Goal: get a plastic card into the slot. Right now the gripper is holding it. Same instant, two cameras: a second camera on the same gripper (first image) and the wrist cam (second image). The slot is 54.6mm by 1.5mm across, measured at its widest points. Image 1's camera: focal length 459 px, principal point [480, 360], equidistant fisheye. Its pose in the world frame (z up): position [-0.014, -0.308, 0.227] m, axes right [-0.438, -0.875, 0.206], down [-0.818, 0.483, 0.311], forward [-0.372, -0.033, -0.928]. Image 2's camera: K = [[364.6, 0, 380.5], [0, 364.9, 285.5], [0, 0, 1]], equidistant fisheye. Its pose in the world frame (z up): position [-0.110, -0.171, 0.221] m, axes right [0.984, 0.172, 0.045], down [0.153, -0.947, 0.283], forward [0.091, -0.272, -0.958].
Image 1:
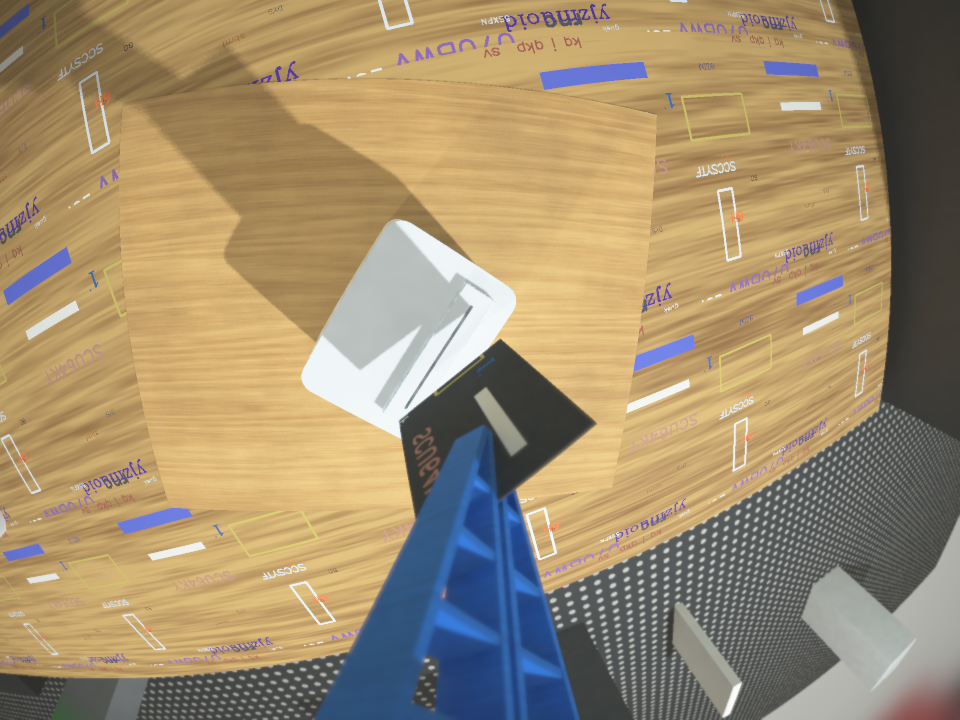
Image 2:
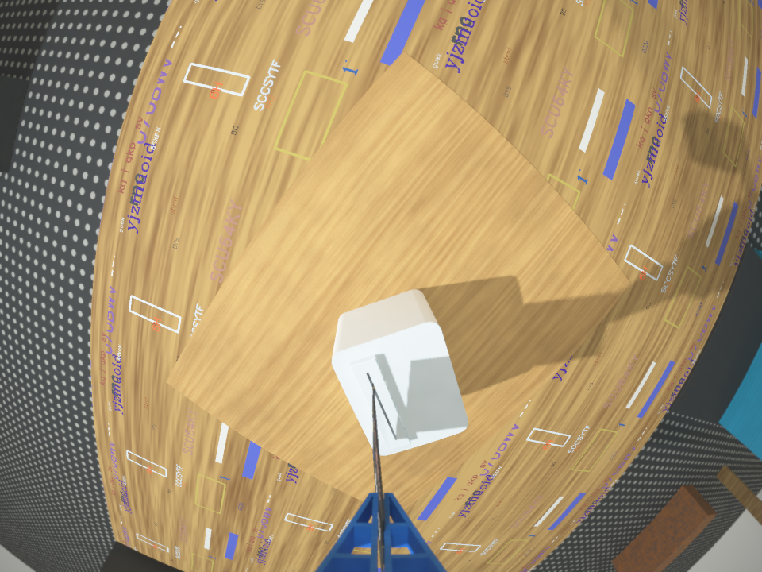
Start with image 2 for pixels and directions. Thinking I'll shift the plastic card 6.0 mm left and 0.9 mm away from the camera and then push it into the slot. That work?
Not yet. That move goes the wrong way. Swing the plastic card's tail end 2 deg toward the camera, pivoting on its leading end. Roll it 19 deg counterclockwise, as seen from its tail end. Move the plastic card 6.0 mm right and 0.9 mm away from the camera. Then push it straight in.
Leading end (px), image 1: [449, 380]
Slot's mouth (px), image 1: [437, 358]
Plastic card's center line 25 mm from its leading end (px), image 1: [460, 402]
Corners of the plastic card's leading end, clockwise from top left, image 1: [400, 418], [497, 340], [498, 342], [402, 419]
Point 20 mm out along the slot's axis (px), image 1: [443, 374]
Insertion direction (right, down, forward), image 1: [-0.21, -0.31, 0.93]
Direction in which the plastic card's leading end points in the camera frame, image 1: [-0.23, -0.28, 0.93]
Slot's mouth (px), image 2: [382, 408]
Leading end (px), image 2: [373, 421]
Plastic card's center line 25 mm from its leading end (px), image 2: [375, 451]
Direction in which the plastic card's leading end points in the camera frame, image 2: [-0.06, -0.32, 0.95]
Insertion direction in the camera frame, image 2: [-0.04, -0.28, 0.96]
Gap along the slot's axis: 13.5 mm
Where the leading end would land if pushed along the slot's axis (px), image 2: [372, 408]
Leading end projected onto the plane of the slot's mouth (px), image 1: [444, 369]
